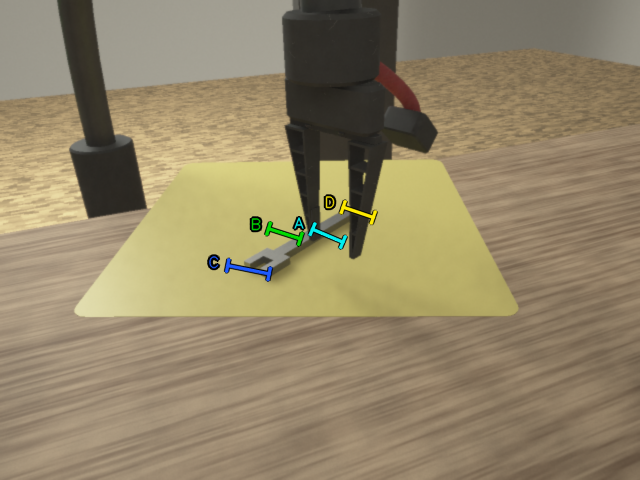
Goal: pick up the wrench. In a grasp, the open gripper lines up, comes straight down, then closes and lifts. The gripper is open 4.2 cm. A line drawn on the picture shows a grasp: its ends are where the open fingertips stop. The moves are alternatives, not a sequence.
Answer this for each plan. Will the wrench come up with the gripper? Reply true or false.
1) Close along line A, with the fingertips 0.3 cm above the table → true
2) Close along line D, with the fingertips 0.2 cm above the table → true
